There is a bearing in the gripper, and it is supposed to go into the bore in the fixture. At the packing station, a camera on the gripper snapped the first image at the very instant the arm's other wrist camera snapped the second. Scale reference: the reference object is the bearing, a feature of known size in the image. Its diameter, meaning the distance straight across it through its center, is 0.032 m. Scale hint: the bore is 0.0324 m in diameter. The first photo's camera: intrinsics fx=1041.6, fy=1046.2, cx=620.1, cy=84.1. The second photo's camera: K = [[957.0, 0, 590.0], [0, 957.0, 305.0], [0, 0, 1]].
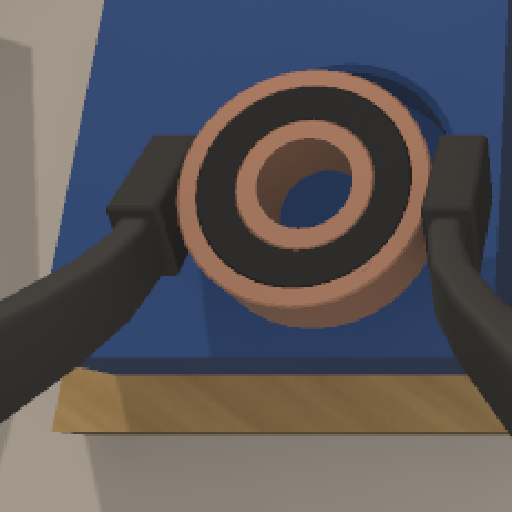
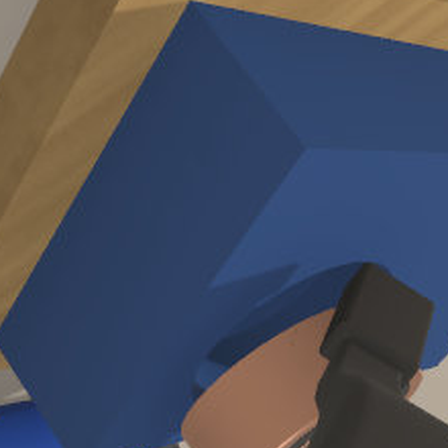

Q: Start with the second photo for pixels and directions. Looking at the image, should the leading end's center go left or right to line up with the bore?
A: right
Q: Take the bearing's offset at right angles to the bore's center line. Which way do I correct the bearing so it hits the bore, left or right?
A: right
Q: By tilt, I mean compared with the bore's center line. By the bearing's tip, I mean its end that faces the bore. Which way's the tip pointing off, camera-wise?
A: Toward the camera.
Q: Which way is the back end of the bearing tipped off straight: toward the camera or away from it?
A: The back end is tipped away from the camera.
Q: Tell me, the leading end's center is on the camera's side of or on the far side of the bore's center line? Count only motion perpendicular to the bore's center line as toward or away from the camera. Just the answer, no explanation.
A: camera's side
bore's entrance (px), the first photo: [340, 173]
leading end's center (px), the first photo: [325, 212]
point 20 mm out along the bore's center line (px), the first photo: [301, 129]
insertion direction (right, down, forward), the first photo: [0.00, 0.36, 0.93]
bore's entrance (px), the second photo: [297, 337]
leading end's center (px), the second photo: [283, 372]
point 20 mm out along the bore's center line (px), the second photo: [372, 439]
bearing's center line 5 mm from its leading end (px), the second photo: [303, 399]
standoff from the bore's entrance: 0.54 cm
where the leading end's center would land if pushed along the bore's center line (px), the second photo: [262, 344]
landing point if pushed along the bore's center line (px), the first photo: [335, 221]
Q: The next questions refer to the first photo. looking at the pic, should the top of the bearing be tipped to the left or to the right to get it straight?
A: left
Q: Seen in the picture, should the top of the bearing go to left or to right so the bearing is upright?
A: left
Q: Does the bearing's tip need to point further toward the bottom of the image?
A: No
